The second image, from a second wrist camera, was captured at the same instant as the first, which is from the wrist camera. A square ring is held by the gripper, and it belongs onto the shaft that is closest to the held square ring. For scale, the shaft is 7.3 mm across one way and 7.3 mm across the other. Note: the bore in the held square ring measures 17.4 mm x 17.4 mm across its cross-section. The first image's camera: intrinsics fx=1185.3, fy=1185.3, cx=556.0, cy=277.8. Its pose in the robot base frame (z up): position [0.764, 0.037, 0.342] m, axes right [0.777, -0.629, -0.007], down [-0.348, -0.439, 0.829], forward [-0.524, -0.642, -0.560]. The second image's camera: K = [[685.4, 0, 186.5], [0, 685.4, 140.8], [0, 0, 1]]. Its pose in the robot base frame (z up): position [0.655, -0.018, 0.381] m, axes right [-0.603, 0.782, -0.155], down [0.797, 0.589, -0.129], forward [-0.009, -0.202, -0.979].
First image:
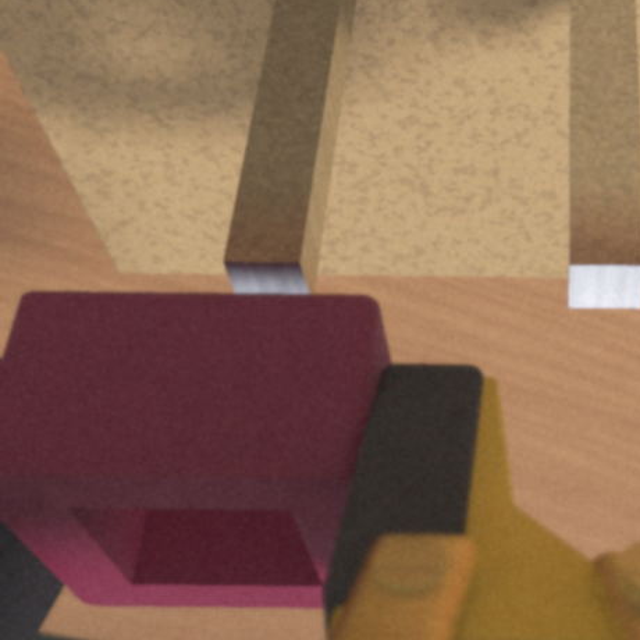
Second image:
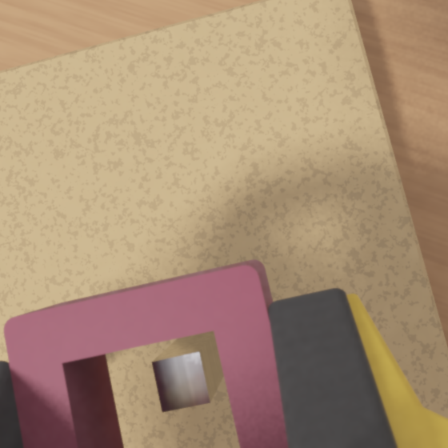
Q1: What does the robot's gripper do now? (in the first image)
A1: It's lined up and straight, so slide it straight on.
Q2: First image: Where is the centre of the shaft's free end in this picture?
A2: [268, 283]
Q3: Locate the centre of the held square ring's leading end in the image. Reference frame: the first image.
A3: [235, 378]
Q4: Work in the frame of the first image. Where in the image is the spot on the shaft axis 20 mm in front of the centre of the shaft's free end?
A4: [236, 474]
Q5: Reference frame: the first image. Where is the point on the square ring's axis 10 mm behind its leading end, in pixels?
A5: [217, 479]
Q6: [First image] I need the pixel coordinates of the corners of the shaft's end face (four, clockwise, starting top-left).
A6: [222, 261], [300, 262], [312, 304], [239, 303]
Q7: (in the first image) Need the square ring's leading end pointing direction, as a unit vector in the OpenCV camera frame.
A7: [0.01, -0.83, 0.56]
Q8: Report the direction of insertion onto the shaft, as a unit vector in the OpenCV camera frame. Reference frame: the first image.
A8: [0.01, -0.83, 0.56]
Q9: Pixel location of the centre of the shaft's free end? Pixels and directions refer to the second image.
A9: [180, 382]
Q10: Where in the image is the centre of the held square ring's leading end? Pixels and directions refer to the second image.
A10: [179, 393]
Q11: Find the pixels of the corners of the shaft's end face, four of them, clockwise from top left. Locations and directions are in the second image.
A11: [151, 361], [199, 351], [210, 402], [162, 412]
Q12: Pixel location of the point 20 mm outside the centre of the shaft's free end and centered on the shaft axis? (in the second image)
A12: [152, 419]
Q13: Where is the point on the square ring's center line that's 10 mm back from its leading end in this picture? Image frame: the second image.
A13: [164, 413]
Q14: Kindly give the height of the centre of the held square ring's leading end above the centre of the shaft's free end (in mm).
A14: 10
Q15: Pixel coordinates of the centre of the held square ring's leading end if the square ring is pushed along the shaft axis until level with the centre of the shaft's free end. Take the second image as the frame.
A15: [190, 377]
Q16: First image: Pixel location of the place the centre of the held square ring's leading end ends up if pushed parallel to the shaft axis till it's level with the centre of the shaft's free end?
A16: [252, 285]
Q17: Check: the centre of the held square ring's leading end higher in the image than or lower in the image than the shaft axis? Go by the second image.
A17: higher
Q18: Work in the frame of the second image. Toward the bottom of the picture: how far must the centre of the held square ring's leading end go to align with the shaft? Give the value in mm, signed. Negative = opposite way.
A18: 1
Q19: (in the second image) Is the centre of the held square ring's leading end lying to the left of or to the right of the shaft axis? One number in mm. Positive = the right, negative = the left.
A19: 2
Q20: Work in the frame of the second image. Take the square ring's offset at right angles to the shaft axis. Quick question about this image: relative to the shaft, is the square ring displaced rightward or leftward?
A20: It's displaced rightward.
